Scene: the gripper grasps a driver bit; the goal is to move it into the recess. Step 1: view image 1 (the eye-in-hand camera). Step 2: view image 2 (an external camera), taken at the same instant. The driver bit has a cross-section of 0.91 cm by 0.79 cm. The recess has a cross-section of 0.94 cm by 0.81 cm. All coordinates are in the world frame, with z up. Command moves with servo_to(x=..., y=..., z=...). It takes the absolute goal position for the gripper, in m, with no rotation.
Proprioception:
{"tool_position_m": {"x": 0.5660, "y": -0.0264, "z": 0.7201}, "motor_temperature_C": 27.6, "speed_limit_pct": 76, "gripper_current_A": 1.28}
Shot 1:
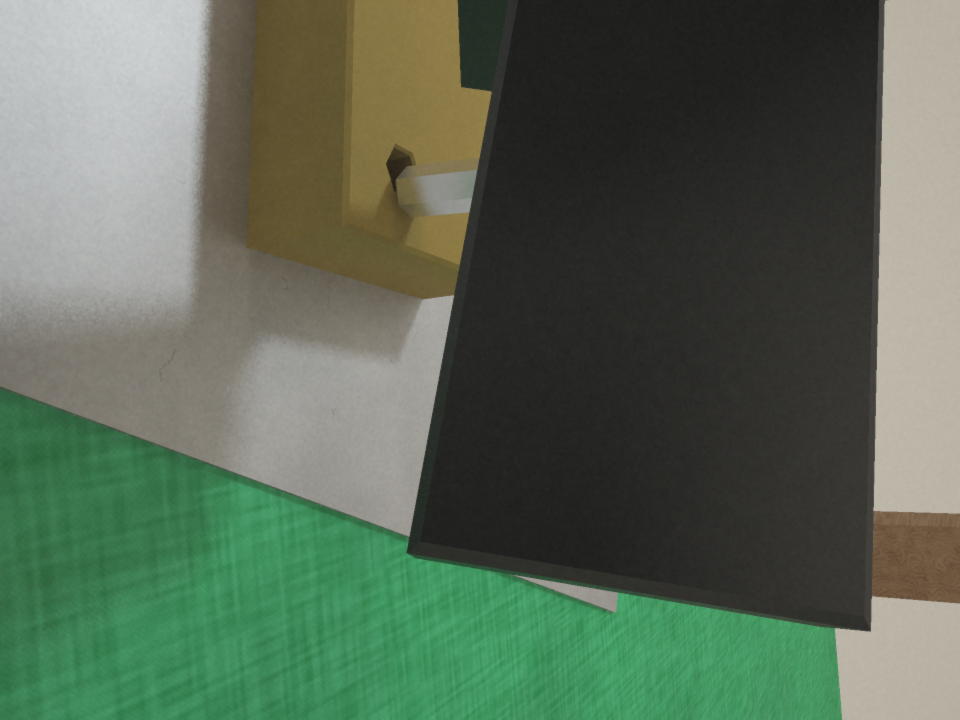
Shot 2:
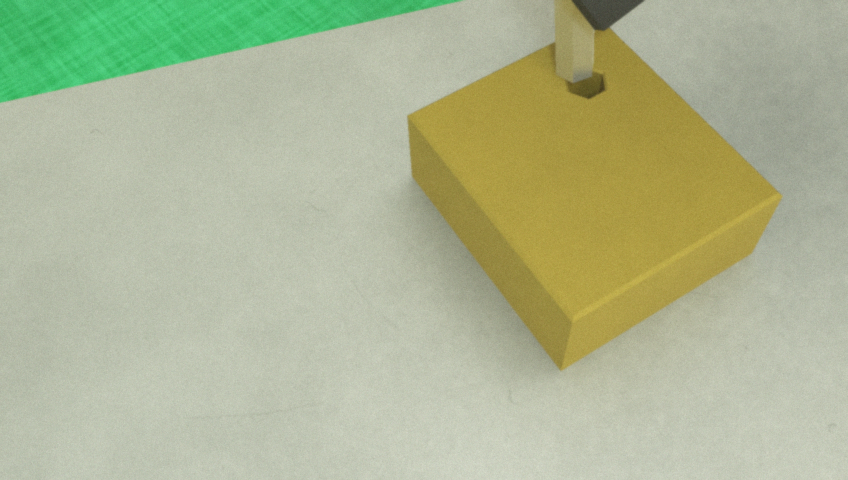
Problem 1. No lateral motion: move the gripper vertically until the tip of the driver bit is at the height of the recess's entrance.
servo_to(x=0.5660, y=-0.0264, z=0.7196)
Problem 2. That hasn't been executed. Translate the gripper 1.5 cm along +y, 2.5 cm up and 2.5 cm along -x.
servo_to(x=0.5410, y=-0.0114, z=0.7451)
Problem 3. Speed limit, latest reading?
76%
